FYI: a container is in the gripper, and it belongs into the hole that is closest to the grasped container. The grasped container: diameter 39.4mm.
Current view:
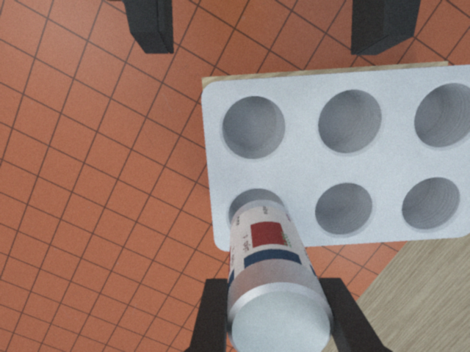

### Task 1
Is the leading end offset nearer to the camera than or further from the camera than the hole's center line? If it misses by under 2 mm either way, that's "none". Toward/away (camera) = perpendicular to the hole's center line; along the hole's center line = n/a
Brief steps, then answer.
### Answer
Leading end at (261, 227), hole at (257, 216)
Gap along the axis ≈ 26.6 mm
Pushed straight in, it lands at (257, 209)
Its miss has a component of 6.9 px nearer to the camera
Scale that way ≈ 1.25 px/mm
Offset = 6.9 / 1.25 = 5.5 mm
Answer: Nearer
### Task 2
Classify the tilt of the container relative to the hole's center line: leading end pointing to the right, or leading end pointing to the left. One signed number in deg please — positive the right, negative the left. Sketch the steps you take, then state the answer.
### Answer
Leading end at (261, 227)
50 mm back along its center line: (270, 278)
If it were straight, that would be at (274, 280)
The difference has a component of 2.7 px to the left
At about 2.17 px/mm, that's 2.7 / 2.17 = 1.2 mm
Its tail end leans asin(1.2 / 50) = 1° that way, so its leading end points to the right
Answer: 1
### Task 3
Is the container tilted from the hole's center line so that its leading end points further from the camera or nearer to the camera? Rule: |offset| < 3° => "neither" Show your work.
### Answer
Leading end at (261, 227)
50 mm back along its center line: (270, 278)
If it were straight, that would be at (274, 280)
The difference has a component of 2.7 px nearer to the camera
At about 1.79 px/mm, that's 2.7 / 1.79 = 1.5 mm
Its tail end leans asin(1.5 / 50) = 2° that way, so its leading end points further from the camera
Answer: neither
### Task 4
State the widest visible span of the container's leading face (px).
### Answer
56
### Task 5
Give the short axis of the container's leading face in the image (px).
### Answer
50
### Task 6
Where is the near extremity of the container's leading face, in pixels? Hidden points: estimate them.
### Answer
(255, 202)
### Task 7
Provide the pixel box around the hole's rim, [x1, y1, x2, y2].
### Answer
[228, 189, 285, 241]
